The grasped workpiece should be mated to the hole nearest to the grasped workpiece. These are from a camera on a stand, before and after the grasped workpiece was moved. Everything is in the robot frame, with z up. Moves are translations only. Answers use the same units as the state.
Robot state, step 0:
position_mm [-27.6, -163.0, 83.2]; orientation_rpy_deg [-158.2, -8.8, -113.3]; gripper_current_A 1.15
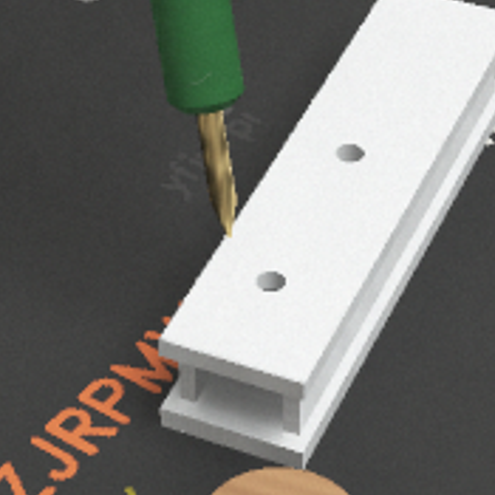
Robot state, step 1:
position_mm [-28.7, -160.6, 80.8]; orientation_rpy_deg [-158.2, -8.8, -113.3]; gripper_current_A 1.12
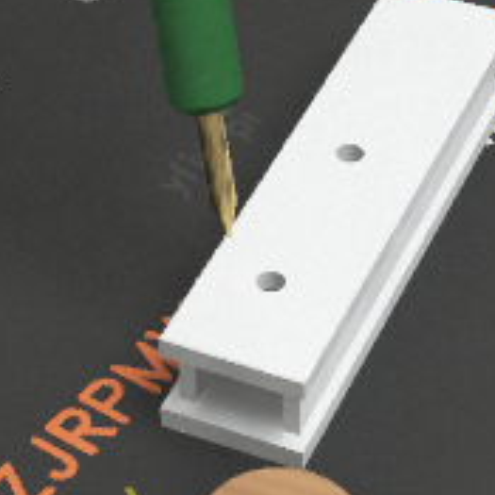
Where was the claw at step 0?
[-27.6, -163.0, 83.2]
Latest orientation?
[-158.2, -8.8, -113.3]
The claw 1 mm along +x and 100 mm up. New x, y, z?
[-27.7, -160.6, 180.8]
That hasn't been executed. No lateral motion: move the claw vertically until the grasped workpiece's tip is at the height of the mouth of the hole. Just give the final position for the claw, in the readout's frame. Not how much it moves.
[-28.7, -160.6, 78.6]
